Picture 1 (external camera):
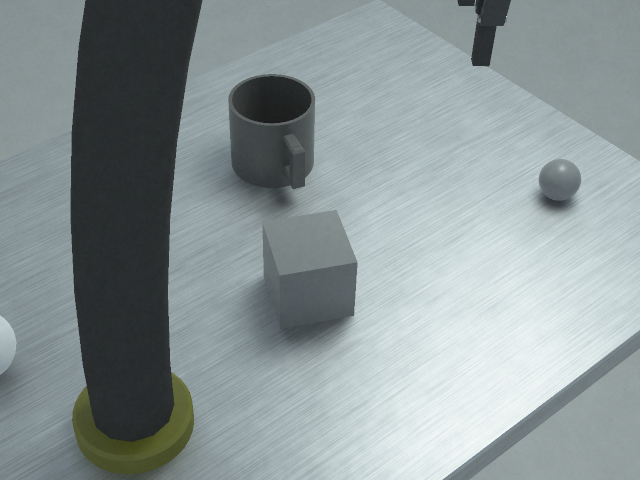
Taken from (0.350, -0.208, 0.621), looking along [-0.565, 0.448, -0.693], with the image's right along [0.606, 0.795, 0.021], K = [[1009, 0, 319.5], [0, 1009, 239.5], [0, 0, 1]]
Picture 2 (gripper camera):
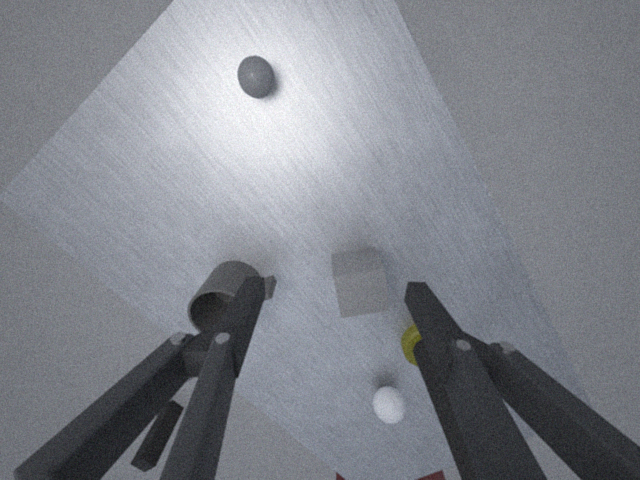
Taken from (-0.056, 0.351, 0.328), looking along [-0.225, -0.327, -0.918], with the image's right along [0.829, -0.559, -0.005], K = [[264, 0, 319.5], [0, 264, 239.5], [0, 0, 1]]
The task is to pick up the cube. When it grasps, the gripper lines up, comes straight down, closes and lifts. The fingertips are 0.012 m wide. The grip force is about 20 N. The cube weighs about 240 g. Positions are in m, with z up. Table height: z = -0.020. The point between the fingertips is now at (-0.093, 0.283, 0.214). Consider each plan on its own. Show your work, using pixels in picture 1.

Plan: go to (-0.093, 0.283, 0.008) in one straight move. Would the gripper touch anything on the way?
Path of the gripper's tip: (472, 31) to (443, 232)
Height above the table: 0.234 m to 0.028 m
Nothing is in the way.
Answer: No.

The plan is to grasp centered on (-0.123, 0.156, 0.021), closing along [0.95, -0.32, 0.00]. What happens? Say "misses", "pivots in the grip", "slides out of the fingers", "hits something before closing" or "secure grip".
Open fingertips: (296, 234) and (322, 292)
Their height above the table: 0.041 m
Way in: clear.
The fingers overlap it by 0.024 m from their tips.
Width at the pads: 0.064 m
Once gripped, the pads press on it head-on.
Weight: about 240 g
Center of mass: (308, 269), 0.001 m horizontally from the middle of where it's gripped
The pads can hold that.
Answer: secure grip

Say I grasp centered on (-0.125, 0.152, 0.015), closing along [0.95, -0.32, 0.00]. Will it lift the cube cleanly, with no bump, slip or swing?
Open fingertips: (290, 239) and (316, 298)
Their height above the table: 0.035 m
Way in: clear.
The fingers overlap it by 0.030 m from their tips.
Width at the pads: 0.064 m
Once gripped, the pads press on it head-on.
Weight: about 240 g
Center of mass: (308, 269), 0.005 m horizontally from the middle of where it's gripped
The pads can hold that.
Answer: Yes.

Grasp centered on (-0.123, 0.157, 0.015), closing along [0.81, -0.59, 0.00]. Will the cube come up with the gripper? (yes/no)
Open fingertips: (308, 237) and (310, 298)
Their height above the table: 0.035 m
Way in: clear.
The fingers overlap it by 0.030 m from their tips.
Width at the pads: 0.068 m
Once gripped, the pads press on it about 15° from head-on.
Weight: about 240 g
Center of mass: (308, 269), 0.001 m horizontally from the middle of where it's gripped
The pads can hold that.
Answer: yes

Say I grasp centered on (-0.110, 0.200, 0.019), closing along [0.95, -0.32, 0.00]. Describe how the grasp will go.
Open fingertips: (345, 223) and (374, 280)
Their height above the table: 0.039 m
Way in: clear.
Between the pads: nothing. They close 0.006 m to the side of it.
Answer: The fingers miss it, and close on air.
